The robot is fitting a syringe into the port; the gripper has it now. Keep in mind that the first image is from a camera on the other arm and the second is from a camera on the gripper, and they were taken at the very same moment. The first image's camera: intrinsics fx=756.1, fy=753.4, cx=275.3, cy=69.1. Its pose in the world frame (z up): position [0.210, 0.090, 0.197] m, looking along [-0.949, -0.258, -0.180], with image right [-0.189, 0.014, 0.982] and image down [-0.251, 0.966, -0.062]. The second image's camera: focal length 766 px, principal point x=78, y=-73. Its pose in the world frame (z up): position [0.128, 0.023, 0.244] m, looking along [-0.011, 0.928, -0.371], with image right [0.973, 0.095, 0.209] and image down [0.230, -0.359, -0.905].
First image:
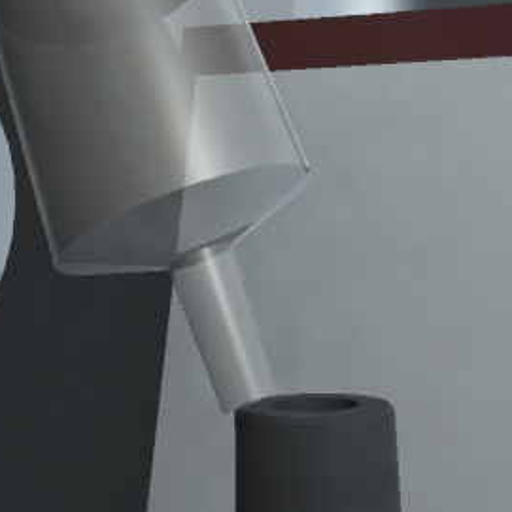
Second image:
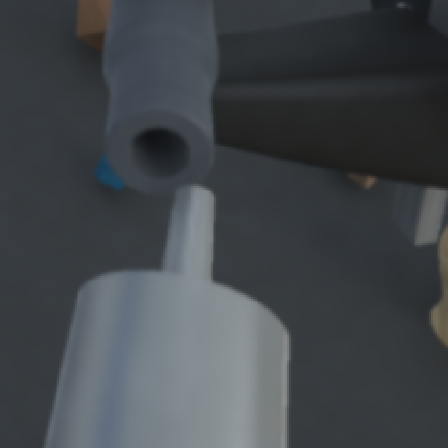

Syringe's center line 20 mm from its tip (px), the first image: x=170, y=169
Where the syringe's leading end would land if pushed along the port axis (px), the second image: x=195, y=190
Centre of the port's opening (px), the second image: x=159, y=153

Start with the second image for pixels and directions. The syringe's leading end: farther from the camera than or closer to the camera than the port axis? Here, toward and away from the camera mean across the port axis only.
Farther

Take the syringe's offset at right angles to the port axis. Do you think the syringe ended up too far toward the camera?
No
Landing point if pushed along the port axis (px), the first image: x=251, y=415
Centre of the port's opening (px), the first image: x=314, y=404
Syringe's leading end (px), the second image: x=195, y=195

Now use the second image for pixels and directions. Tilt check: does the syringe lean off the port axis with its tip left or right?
Right
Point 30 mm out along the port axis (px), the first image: x=302, y=58

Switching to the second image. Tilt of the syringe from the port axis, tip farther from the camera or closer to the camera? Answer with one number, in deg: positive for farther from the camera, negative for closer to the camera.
-20

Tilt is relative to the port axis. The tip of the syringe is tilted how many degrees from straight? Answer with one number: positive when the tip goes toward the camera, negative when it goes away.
+20°
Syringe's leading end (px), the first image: x=251, y=402
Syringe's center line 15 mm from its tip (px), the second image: x=180, y=322
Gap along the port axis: 0.9 mm
